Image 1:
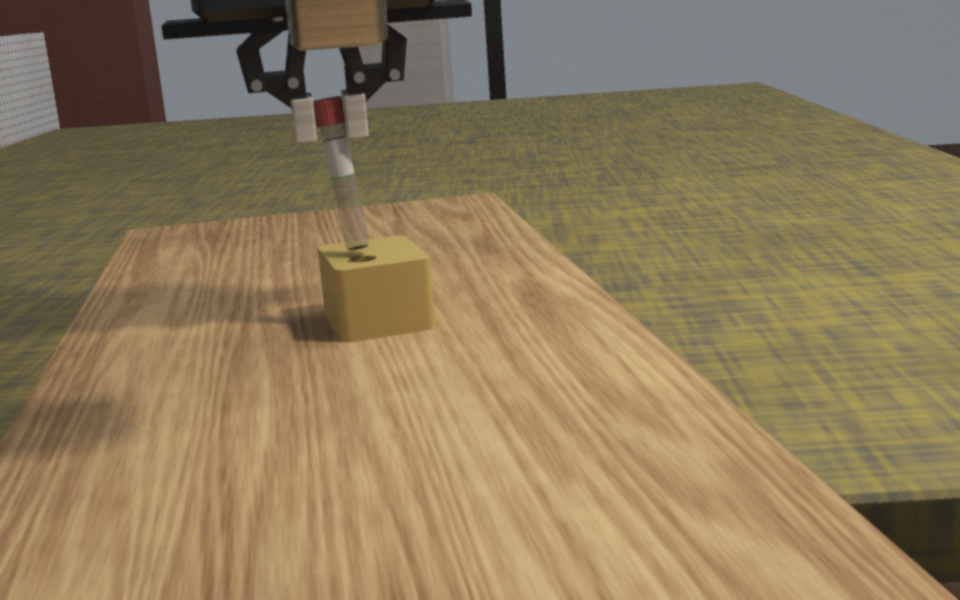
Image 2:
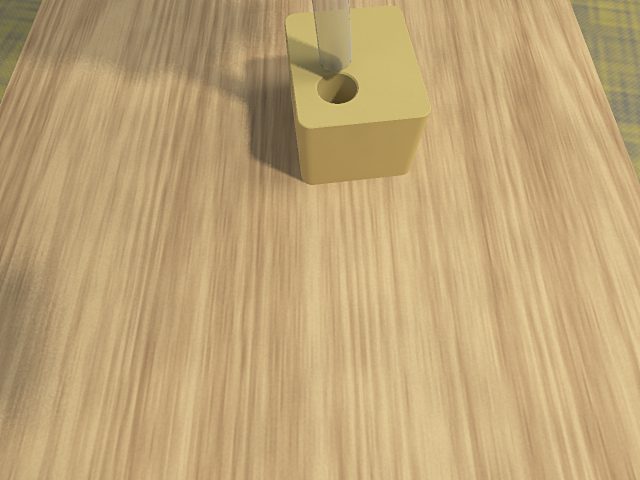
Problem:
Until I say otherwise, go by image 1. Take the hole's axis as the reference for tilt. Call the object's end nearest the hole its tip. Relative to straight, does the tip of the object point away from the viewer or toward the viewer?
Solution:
toward
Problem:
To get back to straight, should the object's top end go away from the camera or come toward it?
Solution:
Toward
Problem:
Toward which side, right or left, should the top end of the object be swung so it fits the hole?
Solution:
right
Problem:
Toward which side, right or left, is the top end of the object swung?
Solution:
left
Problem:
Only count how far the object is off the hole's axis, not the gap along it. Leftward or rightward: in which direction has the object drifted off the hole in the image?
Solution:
Leftward
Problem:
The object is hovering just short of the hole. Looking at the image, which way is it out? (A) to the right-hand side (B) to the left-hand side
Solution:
B
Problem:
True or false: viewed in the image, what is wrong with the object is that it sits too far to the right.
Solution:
False
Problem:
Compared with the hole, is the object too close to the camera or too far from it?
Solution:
Too far
